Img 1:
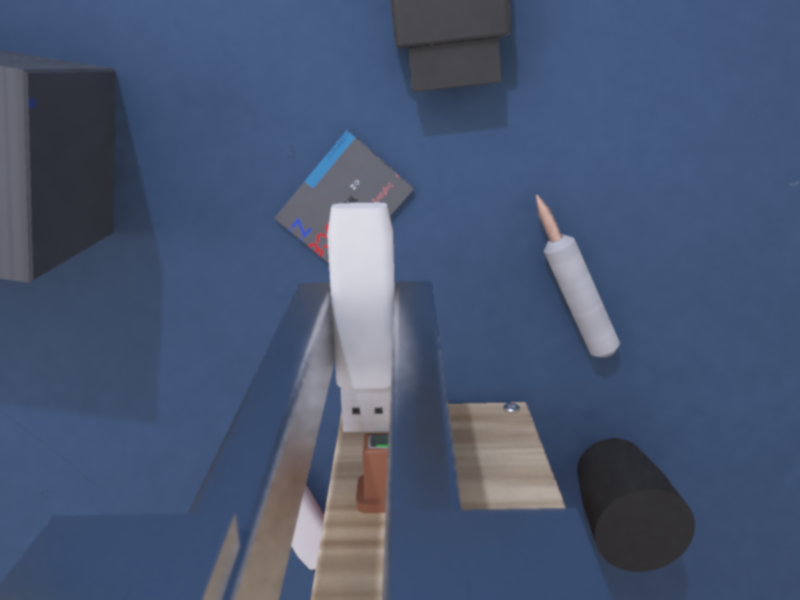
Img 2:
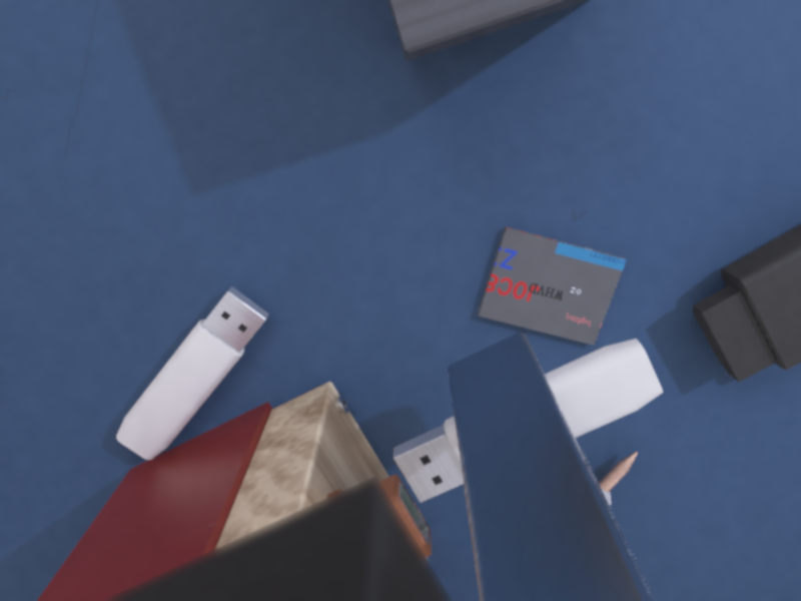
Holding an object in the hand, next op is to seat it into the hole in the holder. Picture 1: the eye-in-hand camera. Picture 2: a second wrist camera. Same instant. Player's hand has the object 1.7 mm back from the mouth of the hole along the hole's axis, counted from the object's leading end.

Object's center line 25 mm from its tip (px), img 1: x=364, y=330
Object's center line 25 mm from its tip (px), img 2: x=515, y=425
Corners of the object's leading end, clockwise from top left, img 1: x=344, y=423, x=393, y=422, x=393, y=431, x=342, y=432
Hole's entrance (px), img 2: x=414, y=513
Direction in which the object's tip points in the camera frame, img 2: [-0.89, 0.44, 0.15]
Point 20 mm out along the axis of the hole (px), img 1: x=394, y=363
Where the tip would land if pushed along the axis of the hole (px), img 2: x=399, y=478
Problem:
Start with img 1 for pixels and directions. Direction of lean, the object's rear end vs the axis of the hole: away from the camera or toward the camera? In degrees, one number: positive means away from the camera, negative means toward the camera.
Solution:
0
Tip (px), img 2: x=406, y=475
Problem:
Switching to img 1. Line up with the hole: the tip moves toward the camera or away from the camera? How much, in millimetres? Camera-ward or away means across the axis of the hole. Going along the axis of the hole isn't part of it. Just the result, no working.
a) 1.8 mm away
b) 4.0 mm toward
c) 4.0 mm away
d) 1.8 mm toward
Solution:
b
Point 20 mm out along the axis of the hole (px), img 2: x=502, y=474
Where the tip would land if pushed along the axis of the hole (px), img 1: x=369, y=433
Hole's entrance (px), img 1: x=396, y=441
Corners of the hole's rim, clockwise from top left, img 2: x=400, y=483, x=427, y=528, x=428, y=544, x=400, y=497
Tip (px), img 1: x=368, y=427
